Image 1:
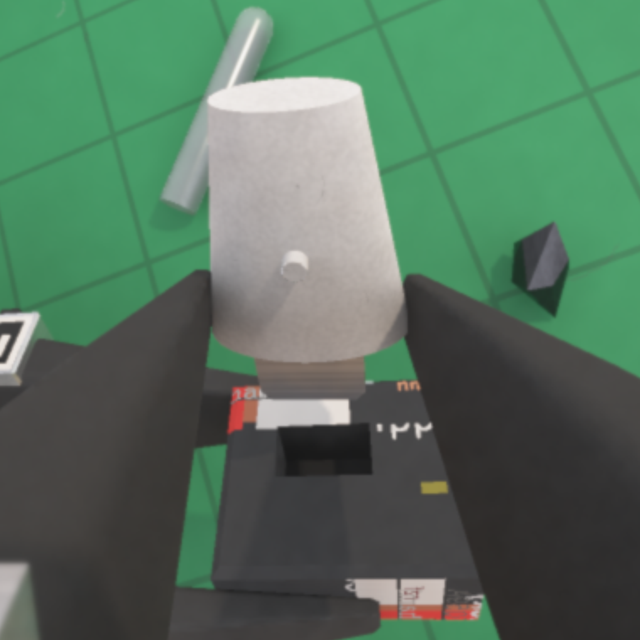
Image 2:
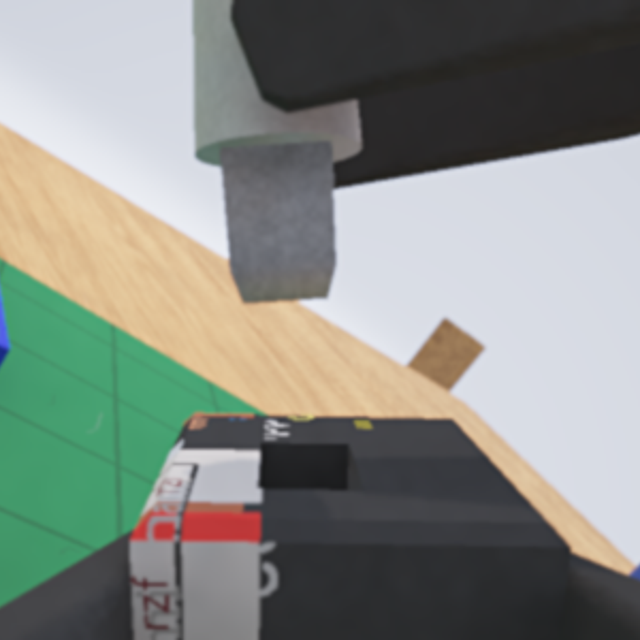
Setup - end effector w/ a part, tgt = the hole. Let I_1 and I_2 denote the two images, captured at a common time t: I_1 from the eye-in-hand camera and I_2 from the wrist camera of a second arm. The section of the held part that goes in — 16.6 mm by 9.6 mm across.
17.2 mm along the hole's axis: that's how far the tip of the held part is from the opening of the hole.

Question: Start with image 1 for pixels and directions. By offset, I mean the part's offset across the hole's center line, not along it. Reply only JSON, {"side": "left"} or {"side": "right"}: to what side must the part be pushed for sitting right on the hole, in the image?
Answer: {"side": "left"}

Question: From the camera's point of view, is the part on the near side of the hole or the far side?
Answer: The far side.

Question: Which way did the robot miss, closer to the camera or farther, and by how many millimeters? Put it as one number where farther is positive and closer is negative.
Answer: +2.5 mm

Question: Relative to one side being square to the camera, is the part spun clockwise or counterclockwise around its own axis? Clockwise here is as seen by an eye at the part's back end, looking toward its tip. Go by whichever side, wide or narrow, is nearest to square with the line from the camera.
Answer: clockwise

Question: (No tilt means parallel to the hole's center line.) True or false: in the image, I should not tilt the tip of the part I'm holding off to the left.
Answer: True

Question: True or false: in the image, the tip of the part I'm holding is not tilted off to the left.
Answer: False

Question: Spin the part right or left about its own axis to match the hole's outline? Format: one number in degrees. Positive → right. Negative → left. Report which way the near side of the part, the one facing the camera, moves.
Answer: 2

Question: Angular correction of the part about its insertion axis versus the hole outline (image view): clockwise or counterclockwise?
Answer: counterclockwise

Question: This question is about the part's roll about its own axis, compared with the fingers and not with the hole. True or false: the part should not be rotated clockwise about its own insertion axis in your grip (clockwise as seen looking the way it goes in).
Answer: True

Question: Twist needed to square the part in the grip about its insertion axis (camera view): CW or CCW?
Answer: CCW

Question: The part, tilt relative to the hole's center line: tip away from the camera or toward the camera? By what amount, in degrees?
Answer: 5° toward

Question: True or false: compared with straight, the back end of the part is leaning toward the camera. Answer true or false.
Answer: false
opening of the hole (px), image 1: (323, 449)
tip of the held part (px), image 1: (315, 381)
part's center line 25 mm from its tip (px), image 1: (302, 264)
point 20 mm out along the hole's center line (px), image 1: (311, 384)
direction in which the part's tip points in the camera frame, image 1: [0.11, 0.78, 0.62]
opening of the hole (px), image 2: (307, 464)
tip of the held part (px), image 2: (287, 297)
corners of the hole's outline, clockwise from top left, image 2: (260, 442), (349, 444), (365, 490), (256, 488)
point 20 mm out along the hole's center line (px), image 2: (313, 269)
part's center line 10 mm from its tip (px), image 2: (280, 189)
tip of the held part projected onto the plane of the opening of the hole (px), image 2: (283, 463)
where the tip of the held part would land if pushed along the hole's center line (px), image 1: (324, 436)
